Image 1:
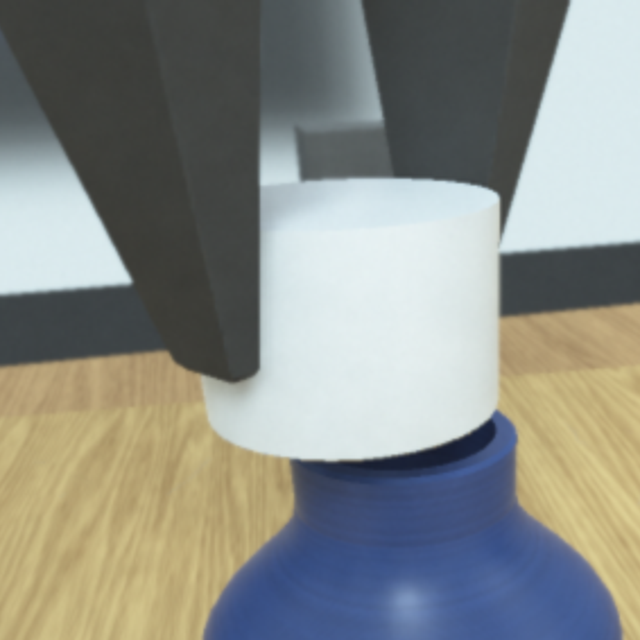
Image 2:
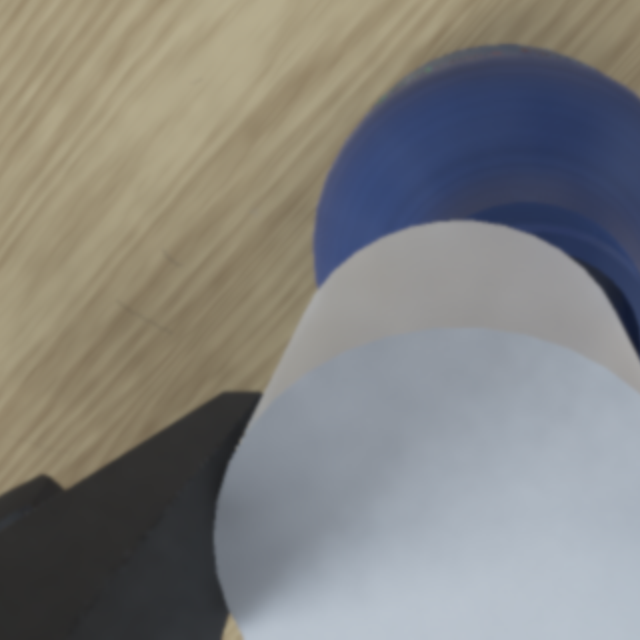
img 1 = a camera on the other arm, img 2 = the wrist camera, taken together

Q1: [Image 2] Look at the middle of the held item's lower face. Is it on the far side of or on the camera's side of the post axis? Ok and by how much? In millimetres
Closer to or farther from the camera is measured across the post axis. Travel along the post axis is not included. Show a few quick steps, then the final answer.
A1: Image 2: leading end at [459, 381], post at [531, 354]
Image 1: leading end at [354, 402], post at [402, 430]
Let g be the gap along the axis, d the offset away from image 2's camera, and s the offset to the right in image 2
s ≈ -10.1 mm
In image 2 it looks 1.8 mm out along the axis: 0.48 g + 0.87 d + 0.09 s = 1.8
In image 1 it looks 4.7 mm out along the axis: 0.92 g - 0.23 d + 0.31 s = 4.7
Solving: g = 8.2 mm, d = -1.4 mm
=> 1.4 mm to the camera's side

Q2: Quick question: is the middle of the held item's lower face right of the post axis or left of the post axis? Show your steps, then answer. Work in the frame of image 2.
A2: Leading end at [459, 381], post at [531, 354]
Gap along the axis ≈ 8.1 mm
Pushed straight on, it lands at [459, 351]
Its miss has a component of 71.0 px left
Scale that way ≈ 7.02 px/mm
Offset = 71.0 / 7.02 = 10.1 mm
=> left
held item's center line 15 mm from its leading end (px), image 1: [346, 305]
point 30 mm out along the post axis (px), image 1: [392, 244]
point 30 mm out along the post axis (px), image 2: [561, 499]
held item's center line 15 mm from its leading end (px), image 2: [459, 453]
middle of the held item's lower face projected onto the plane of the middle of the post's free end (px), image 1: [358, 450]

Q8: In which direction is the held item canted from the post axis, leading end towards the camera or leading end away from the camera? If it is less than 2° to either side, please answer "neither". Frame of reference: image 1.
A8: neither
